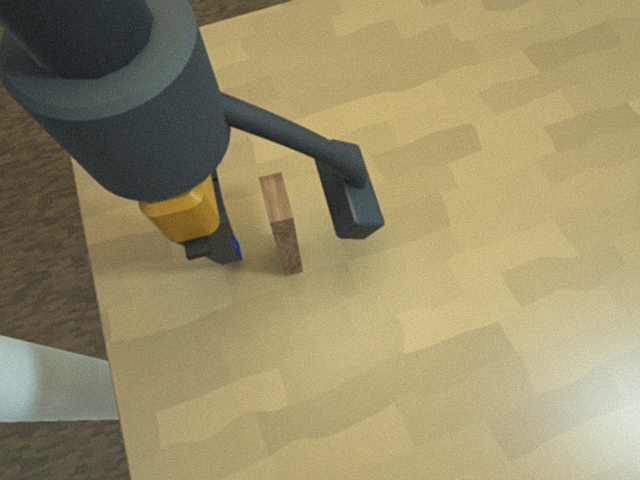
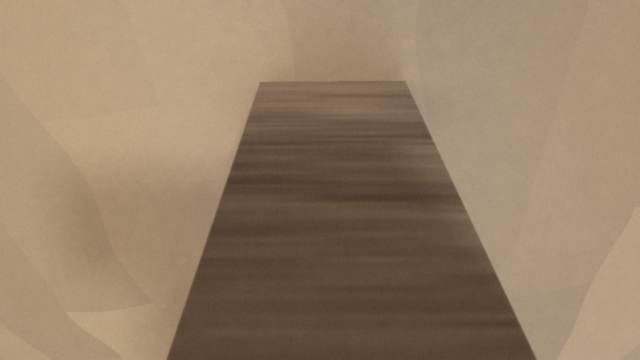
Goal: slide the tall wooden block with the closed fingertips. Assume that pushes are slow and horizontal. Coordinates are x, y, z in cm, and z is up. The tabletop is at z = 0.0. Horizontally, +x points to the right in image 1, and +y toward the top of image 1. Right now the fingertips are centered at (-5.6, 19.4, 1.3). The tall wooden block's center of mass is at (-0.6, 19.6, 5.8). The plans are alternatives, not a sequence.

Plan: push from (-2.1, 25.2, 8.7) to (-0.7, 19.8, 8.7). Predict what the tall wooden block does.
It starts to tip over.

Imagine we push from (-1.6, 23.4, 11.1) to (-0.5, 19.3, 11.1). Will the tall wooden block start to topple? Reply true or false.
true

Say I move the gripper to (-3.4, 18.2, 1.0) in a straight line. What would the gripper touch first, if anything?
Nothing

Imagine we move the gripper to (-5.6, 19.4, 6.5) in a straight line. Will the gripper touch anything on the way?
No
